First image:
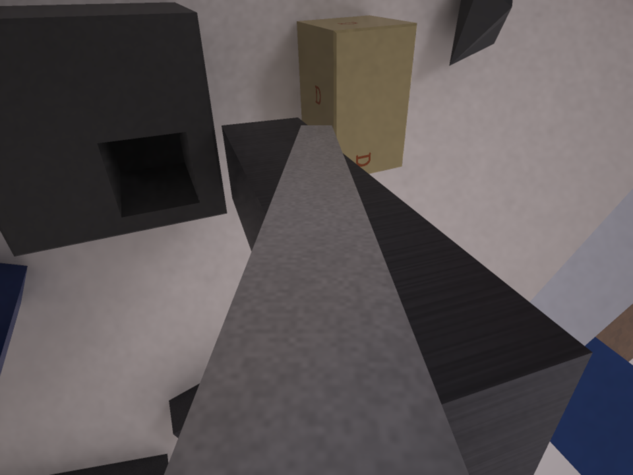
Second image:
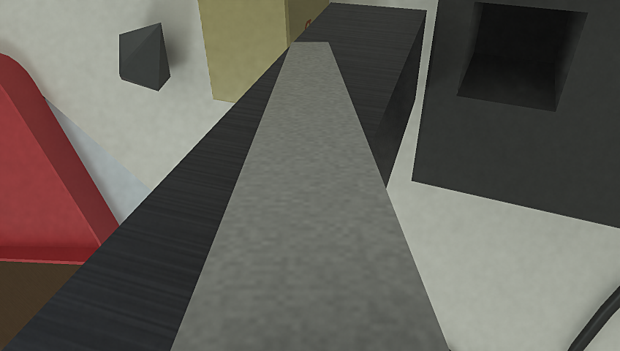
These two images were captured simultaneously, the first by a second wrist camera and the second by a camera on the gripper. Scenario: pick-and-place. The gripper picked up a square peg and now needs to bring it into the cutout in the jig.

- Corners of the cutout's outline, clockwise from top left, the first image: (97, 143), (186, 131), (199, 202), (121, 217)
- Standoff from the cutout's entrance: 4 mm
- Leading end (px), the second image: (374, 52)
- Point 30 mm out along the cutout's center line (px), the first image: (163, 231)
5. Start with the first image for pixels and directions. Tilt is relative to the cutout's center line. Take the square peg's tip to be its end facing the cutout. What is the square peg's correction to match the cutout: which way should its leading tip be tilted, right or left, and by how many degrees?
Left, 3 degrees
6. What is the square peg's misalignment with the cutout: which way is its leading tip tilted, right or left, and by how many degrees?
Right, 3 degrees
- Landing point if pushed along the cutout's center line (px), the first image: (260, 153)
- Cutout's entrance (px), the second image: (516, 58)
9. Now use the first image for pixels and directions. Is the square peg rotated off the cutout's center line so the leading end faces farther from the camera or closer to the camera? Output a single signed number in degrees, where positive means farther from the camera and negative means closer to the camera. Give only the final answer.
5
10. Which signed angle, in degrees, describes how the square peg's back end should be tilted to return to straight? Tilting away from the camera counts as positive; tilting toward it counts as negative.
+5°
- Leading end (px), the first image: (264, 158)
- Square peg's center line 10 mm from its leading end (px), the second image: (364, 70)
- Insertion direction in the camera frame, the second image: [0.40, -0.52, 0.76]
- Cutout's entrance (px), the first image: (153, 175)
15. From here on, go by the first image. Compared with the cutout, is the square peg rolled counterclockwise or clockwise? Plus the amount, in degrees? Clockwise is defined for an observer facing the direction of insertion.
0 degrees
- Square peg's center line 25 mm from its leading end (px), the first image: (286, 192)
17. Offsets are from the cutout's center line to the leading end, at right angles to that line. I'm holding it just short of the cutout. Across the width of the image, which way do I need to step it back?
To the left.
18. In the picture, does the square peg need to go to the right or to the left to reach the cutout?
It needs to go to the left.
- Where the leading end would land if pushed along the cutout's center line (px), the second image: (379, 46)
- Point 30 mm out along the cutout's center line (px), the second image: (505, 116)
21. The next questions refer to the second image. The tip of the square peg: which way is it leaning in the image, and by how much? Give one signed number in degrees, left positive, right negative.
5°
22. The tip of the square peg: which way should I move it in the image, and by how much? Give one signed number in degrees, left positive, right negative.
-5°
